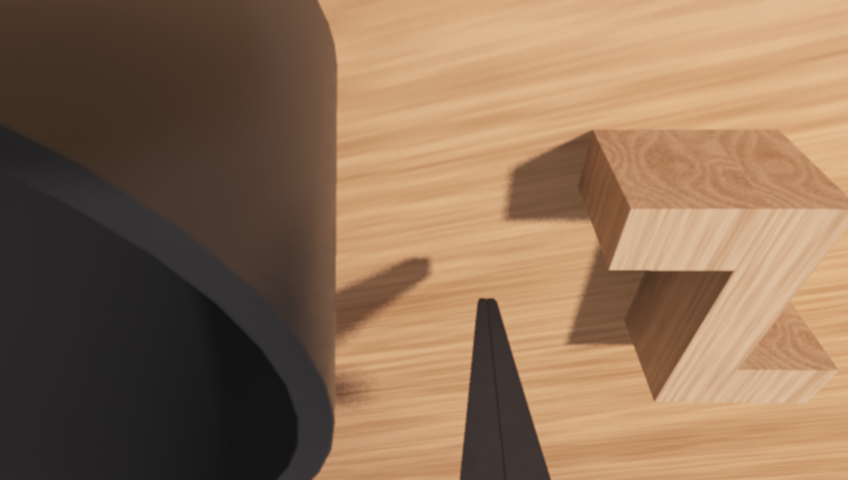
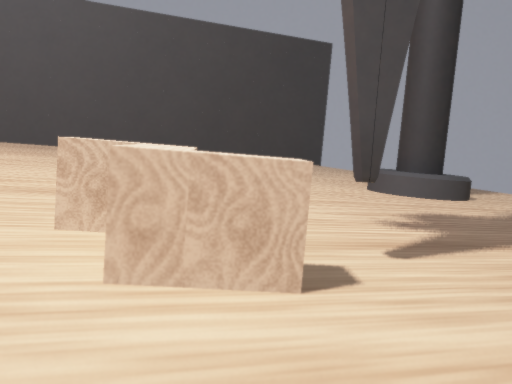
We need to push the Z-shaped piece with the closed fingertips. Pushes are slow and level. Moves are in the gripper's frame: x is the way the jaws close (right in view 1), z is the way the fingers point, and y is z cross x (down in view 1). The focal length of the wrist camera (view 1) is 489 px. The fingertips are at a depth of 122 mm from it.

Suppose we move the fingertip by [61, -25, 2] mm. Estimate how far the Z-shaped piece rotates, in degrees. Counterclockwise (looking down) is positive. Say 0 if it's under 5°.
-21

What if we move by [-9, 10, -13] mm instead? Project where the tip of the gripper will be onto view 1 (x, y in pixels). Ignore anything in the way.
[450, 373]
